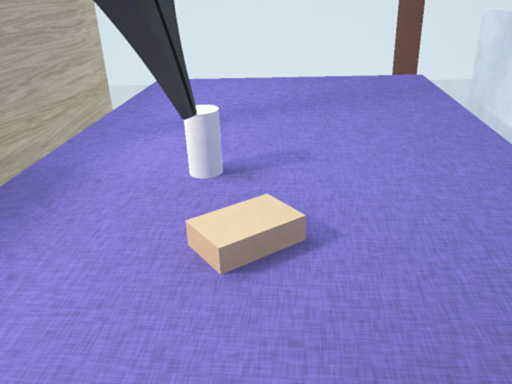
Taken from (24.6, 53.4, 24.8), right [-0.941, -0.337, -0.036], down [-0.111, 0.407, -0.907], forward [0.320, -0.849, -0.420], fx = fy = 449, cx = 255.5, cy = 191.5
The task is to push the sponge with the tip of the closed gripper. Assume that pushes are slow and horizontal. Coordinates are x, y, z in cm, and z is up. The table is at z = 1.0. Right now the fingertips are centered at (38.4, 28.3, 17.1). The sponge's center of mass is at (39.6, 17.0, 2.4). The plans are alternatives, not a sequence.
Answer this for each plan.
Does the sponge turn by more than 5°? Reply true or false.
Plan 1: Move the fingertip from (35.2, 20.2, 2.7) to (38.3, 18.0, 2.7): false
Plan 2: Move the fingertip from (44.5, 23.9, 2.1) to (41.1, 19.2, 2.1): false
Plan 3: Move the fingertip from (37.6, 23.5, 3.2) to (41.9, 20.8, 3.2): true
